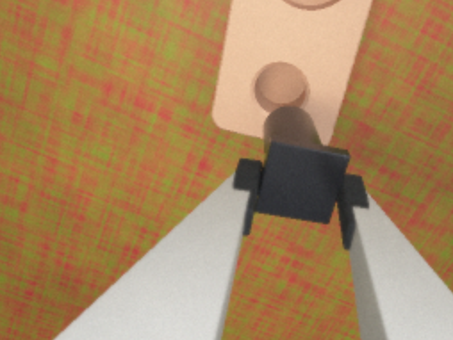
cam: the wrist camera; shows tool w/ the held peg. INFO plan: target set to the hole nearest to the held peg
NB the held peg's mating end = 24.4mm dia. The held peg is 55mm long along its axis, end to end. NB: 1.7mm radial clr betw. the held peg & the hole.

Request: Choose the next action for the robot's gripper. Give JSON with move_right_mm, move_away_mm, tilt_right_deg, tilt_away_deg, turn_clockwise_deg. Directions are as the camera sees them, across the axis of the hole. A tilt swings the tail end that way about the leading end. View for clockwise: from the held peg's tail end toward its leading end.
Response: {"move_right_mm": -6.6, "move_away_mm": -7.4, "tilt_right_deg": -6, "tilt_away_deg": 0, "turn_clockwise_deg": 0}
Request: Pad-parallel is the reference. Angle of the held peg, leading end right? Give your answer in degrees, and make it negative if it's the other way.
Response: -6
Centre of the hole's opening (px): [280, 91]
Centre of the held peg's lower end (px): [288, 131]
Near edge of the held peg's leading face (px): [292, 105]
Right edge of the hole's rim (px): [305, 95]
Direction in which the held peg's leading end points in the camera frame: [-0.08, -0.44, 0.89]
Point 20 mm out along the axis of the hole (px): [278, 102]
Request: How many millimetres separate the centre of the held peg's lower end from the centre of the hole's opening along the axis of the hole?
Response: Hard to tell at this size: about 19 to 45 mm. A closer look would help.
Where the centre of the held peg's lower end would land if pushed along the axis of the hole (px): [290, 106]
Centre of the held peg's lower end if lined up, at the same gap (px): [276, 114]
